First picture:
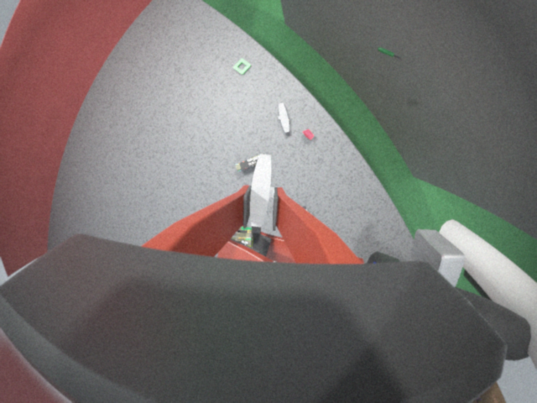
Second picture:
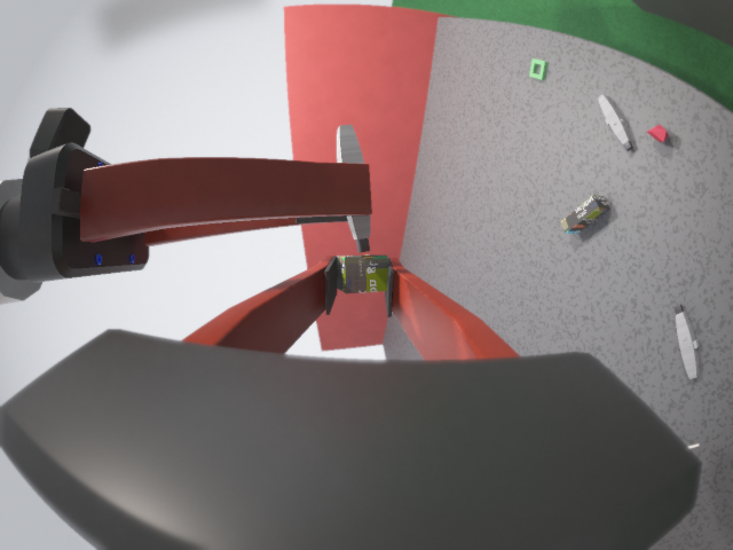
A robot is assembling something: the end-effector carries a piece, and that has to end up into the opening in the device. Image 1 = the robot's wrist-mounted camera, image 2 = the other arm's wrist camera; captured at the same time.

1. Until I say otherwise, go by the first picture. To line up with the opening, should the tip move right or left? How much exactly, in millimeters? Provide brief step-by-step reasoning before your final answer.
Tip at [255, 231], opening at [242, 231]
Gap along the axis ≈ 2.0 mm
Pushed straight in, it lands at [255, 233]
Its miss has a component of 13.3 px right
Scale that way ≈ 1.17 px/mm
Offset = 13.3 / 1.17 = 11.4 mm
=> left, 11.4 mm
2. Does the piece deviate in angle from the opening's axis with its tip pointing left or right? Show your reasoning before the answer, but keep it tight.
Tip at [255, 231]
50 mm back along its center line: [262, 174]
If it were straight, that would be at [258, 171]
The difference has a component of 3.7 px right
At about 1.31 px/mm, that's 3.7 / 1.31 = 2.8 mm
Its tail end leans asin(2.8 / 50) = 3° that way, so its tip points left
=> left
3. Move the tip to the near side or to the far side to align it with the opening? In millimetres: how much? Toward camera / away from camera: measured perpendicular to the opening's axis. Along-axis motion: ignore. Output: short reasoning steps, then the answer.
The first picture: tip at [255, 231], opening at [242, 231]
The second picture: tip at [364, 251], opening at [362, 255]
Let g be the gap along the axis, d the offset away from the first picture's camera, and s the offset to the right in the first picture
s ≈ 11.4 mm
In the first picture it looks 0.3 mm out along the axis: 0.92 g + 0.39 d - 0.01 s = 0.3
In the second picture it looks 0.7 mm across the axis (right is positive): 0.94 d + 0.35 s = 0.7
Solving: g = 1.9 mm, d = -3.5 mm
=> far side, 3.5 mm
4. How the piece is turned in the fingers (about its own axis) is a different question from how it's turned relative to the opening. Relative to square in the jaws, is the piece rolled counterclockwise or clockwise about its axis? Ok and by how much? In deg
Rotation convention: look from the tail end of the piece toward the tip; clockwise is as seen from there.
clockwise, 3°
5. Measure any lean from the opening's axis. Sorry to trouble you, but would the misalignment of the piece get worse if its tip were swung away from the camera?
Yes
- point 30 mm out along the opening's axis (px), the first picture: [243, 197]
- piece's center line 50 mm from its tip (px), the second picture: [348, 153]
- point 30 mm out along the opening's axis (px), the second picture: [360, 200]
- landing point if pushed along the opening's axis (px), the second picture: [364, 255]
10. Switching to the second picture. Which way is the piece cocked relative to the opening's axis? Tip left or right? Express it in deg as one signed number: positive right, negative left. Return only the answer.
7
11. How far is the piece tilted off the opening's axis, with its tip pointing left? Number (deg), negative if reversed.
-7
